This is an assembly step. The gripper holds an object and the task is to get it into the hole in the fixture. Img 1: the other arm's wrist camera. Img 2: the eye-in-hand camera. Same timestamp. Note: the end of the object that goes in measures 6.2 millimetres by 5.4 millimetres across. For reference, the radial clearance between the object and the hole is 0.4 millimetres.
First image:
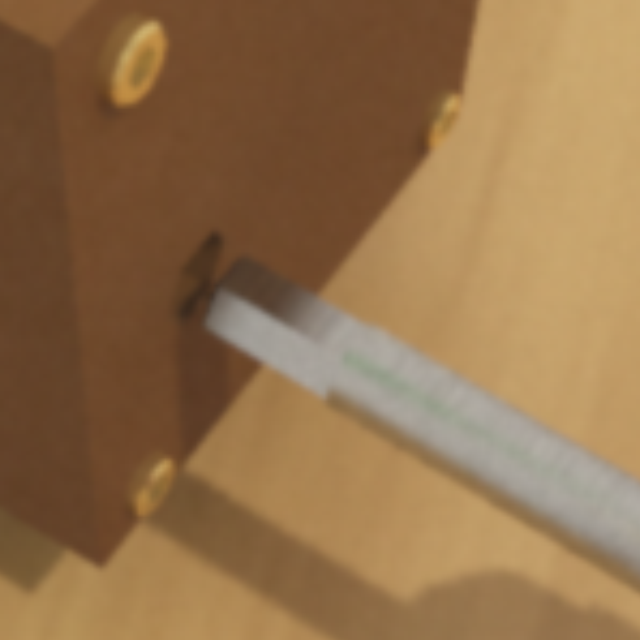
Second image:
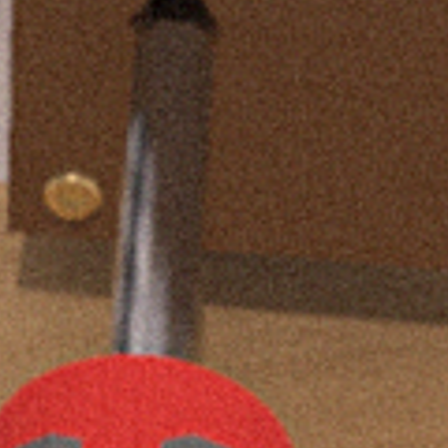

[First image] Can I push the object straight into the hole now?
Yes. It's lined up and straight, so guide it straight in.
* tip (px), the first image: (226, 292)
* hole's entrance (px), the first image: (198, 279)
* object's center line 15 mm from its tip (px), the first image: (415, 403)
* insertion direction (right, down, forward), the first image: [-0.83, -0.50, 0.24]
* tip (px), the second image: (174, 47)
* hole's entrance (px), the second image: (174, 30)
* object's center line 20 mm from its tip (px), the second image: (159, 236)
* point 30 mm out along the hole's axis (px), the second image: (160, 312)
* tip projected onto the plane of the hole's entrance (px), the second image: (175, 28)
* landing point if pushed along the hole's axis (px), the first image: (199, 276)
